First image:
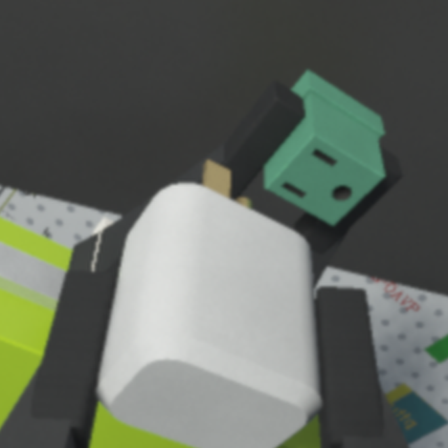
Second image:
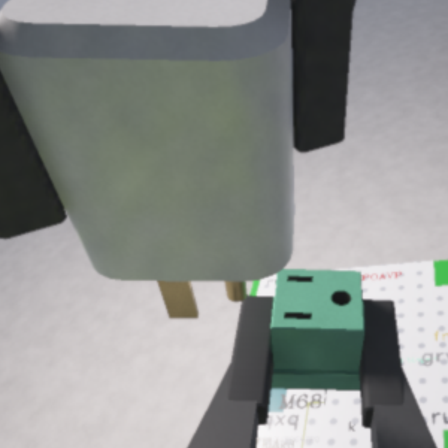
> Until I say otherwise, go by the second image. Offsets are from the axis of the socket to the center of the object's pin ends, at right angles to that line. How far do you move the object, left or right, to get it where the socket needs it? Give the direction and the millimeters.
25.9 mm right

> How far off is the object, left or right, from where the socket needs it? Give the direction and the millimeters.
25.9 mm left

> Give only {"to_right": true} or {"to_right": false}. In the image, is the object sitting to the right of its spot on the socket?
{"to_right": false}

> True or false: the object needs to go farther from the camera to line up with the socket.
True

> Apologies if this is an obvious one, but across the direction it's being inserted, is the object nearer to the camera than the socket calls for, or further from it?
nearer

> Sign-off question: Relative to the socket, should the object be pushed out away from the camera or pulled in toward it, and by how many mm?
Out away from the camera, 6.4 mm
